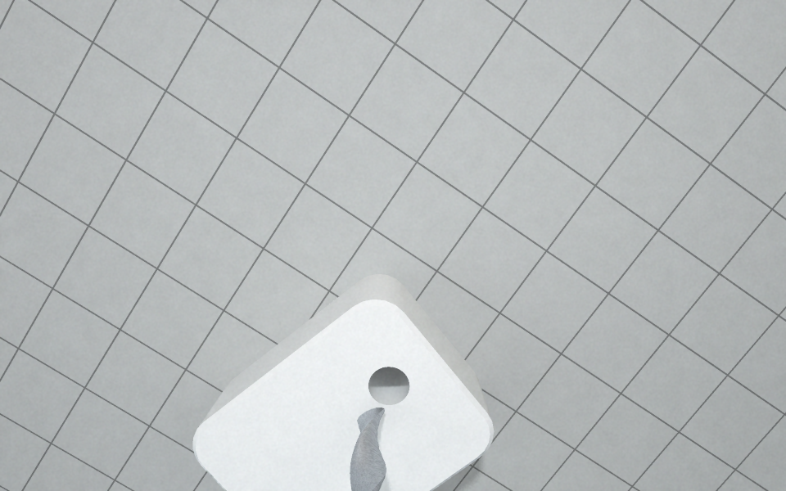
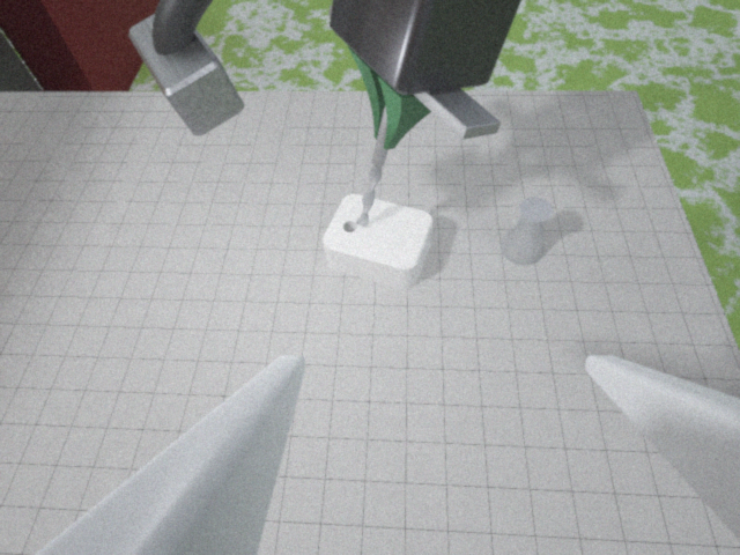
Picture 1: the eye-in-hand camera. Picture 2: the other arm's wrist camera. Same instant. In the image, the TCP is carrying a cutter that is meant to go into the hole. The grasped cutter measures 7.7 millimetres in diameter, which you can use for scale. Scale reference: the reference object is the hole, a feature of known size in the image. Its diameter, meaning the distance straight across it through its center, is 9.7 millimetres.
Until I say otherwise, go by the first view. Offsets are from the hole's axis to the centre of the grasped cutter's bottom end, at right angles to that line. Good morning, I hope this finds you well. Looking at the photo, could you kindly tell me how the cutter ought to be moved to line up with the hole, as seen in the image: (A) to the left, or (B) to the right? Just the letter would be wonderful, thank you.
B

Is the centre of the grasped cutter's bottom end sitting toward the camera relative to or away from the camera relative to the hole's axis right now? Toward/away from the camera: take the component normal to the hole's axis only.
Away

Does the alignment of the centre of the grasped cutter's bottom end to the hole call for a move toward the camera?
Yes

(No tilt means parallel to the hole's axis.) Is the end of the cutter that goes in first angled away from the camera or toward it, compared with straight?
toward

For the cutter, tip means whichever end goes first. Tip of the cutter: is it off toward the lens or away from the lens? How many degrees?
Toward the lens, 17°

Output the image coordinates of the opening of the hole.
(388, 386)

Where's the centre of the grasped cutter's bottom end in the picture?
(370, 415)

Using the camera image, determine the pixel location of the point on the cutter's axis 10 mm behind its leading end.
(369, 449)

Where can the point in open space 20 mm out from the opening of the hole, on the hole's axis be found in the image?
(387, 430)

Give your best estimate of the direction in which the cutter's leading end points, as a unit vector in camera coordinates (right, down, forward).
[0.00, -0.47, 0.88]

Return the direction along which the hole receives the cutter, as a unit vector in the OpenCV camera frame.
[0.01, -0.20, 0.98]

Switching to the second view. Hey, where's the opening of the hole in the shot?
(350, 226)

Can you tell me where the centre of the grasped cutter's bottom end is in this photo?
(361, 224)

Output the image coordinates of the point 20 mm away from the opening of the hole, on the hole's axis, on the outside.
(347, 206)

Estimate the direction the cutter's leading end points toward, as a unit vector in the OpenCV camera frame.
[-0.20, 0.66, 0.72]

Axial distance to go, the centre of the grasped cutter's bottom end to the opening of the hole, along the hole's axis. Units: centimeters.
0.2 cm

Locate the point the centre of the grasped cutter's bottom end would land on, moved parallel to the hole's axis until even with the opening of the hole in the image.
(361, 226)

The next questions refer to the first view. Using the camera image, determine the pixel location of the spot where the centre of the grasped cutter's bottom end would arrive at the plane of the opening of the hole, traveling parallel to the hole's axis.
(371, 411)

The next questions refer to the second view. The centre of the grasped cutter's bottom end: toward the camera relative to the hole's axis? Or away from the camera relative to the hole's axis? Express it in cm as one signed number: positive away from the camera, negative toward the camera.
-0.1

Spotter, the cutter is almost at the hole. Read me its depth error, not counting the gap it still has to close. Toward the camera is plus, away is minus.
+1 mm
